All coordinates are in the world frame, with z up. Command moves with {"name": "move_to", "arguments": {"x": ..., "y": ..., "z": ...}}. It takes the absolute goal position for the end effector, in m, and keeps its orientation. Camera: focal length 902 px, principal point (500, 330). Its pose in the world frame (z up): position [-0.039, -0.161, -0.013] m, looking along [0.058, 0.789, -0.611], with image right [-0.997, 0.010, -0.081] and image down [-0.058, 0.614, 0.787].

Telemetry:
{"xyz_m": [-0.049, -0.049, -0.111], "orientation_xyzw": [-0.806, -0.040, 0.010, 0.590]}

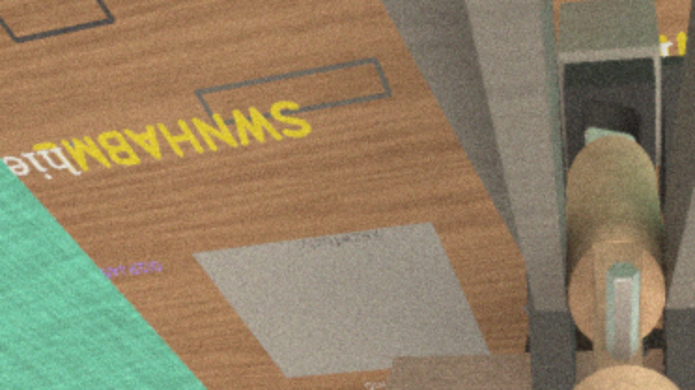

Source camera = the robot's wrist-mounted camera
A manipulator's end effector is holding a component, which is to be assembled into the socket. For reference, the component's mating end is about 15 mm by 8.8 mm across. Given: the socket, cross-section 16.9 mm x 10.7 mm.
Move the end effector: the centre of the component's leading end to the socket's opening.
{"name": "move_to", "arguments": {"x": -0.050, "y": -0.044, "z": -0.122}}
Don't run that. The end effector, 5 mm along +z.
{"name": "move_to", "arguments": {"x": -0.049, "y": -0.049, "z": -0.106}}
